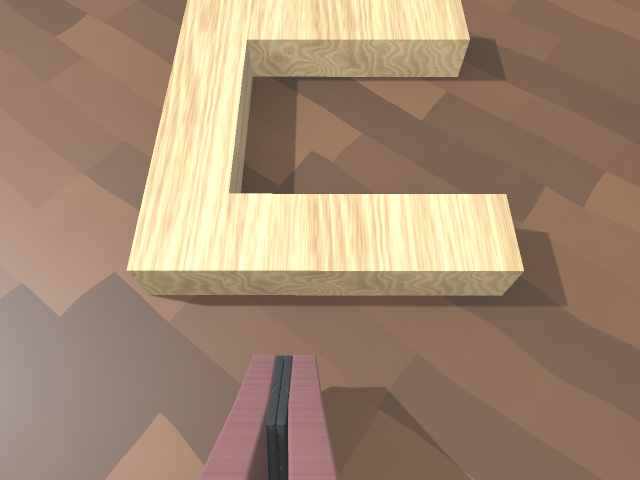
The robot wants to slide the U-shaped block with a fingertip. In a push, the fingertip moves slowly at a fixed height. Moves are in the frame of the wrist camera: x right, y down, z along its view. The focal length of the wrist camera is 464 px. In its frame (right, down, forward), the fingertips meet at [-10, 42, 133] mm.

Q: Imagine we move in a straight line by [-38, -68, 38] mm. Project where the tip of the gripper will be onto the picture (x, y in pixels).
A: [191, 167]

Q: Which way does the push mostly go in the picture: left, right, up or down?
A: up

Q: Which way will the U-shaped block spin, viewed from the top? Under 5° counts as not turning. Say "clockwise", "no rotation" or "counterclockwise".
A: clockwise

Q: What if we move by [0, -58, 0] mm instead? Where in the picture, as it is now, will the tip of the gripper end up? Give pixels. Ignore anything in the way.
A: [285, 184]
